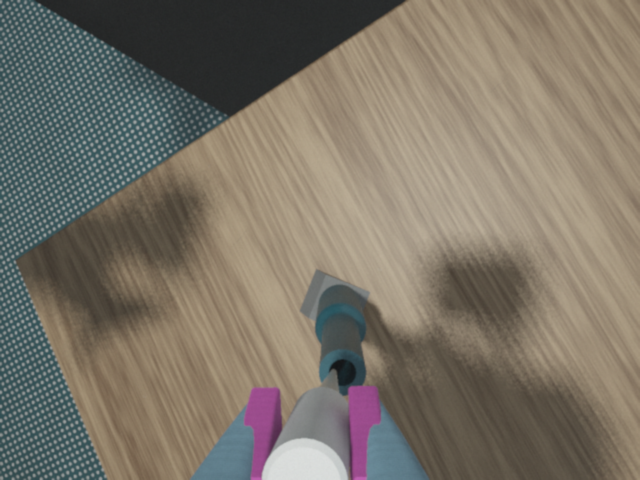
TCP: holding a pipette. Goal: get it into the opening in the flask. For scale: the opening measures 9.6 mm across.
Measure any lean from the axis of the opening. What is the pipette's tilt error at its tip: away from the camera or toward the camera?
The tip is off by 8° away from the camera.
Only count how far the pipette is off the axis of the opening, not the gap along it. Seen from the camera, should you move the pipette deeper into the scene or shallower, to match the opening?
Deeper
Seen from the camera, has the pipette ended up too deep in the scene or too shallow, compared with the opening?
Too shallow
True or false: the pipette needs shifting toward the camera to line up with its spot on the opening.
False
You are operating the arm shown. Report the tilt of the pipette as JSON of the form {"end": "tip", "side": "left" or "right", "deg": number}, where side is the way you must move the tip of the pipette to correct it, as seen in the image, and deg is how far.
{"end": "tip", "side": "left", "deg": 2}
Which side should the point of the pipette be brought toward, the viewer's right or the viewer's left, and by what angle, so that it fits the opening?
The viewer's left, 2°
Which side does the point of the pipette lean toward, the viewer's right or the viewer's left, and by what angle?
The viewer's right, 2°
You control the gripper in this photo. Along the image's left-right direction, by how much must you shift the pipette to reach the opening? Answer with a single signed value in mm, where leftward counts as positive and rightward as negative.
-3.0 mm
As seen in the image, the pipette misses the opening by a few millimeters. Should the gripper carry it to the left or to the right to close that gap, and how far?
To the right, 3.0 mm
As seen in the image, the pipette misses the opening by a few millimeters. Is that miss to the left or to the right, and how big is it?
To the left, 3.0 mm
